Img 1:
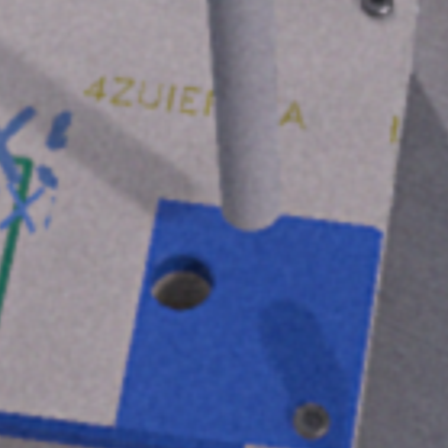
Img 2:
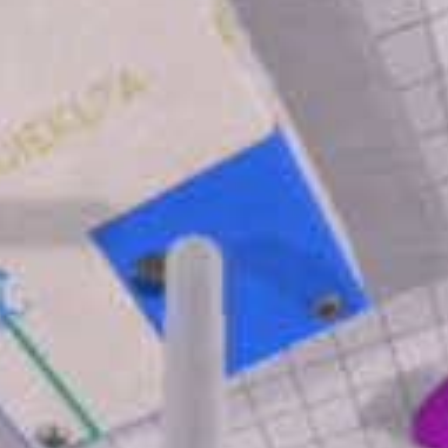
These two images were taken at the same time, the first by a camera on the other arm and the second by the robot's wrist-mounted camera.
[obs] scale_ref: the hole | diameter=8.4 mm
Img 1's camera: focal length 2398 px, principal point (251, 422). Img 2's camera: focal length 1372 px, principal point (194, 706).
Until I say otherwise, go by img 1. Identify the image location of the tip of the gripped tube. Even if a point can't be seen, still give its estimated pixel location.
(251, 206)

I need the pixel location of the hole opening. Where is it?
(180, 280)

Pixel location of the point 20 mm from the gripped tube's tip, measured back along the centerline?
(246, 106)

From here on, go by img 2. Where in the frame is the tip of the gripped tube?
(194, 260)

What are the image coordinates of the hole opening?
(157, 277)

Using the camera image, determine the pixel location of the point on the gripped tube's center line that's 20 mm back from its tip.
(194, 338)

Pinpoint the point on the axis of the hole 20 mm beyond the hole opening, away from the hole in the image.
(168, 360)

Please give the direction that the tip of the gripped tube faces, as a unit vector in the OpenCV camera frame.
[0.00, -0.74, 0.68]

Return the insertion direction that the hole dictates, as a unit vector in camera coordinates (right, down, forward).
[-0.10, -0.79, 0.61]

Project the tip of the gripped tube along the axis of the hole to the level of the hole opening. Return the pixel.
(186, 218)

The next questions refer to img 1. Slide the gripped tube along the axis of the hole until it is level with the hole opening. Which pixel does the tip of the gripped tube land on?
(251, 246)

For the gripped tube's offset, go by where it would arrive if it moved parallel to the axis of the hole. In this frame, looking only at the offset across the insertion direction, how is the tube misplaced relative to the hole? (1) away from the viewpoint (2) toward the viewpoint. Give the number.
1

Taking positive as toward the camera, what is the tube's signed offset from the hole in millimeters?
-4.9 mm

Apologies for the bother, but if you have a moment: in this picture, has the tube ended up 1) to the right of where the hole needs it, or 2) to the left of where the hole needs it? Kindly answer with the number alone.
1

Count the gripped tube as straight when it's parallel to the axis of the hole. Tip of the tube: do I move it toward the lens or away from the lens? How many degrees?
Away from the lens, 7°

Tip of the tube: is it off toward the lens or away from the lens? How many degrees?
Toward the lens, 7°
